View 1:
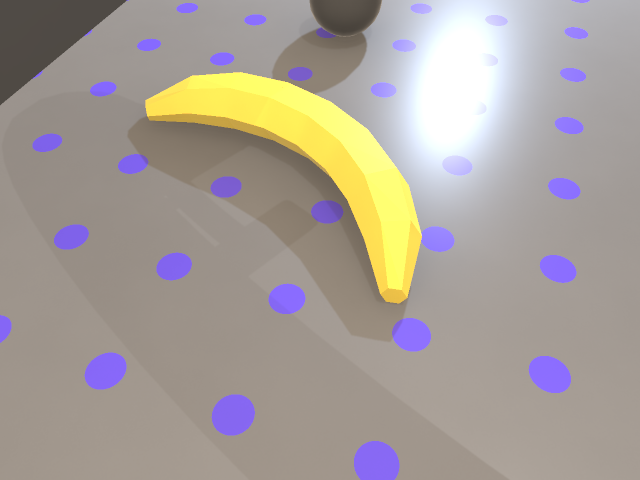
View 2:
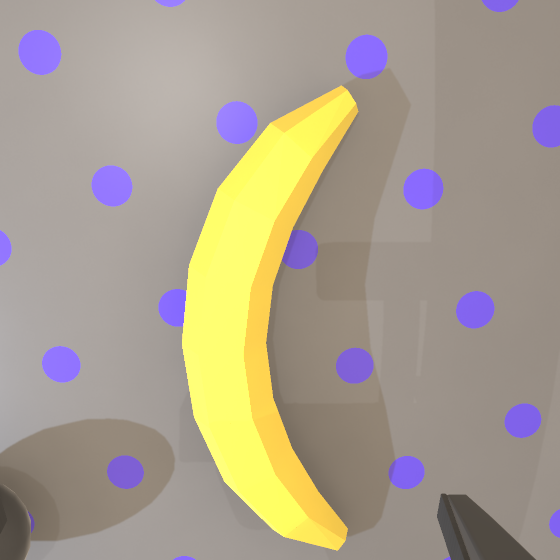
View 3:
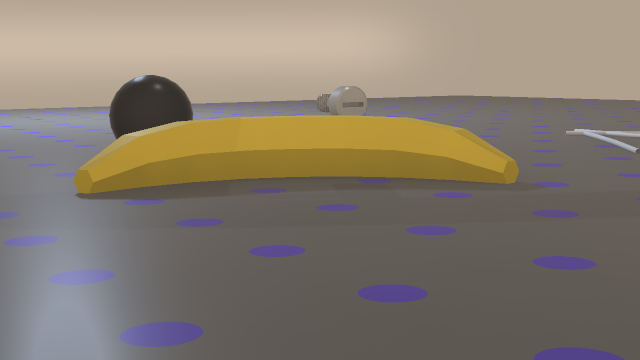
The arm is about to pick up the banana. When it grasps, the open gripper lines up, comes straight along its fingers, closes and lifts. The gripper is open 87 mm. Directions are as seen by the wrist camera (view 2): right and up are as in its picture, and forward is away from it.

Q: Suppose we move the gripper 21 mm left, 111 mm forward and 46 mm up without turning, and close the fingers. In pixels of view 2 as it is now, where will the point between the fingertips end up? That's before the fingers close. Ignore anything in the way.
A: (198, 277)

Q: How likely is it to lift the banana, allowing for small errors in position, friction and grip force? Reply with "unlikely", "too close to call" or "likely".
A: too close to call

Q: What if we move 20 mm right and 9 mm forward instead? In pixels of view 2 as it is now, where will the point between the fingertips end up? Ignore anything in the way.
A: (319, 488)

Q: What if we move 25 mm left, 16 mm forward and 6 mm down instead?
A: (121, 503)

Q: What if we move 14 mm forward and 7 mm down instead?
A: (227, 511)

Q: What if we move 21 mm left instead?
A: (120, 506)

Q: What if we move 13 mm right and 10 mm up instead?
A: (287, 454)
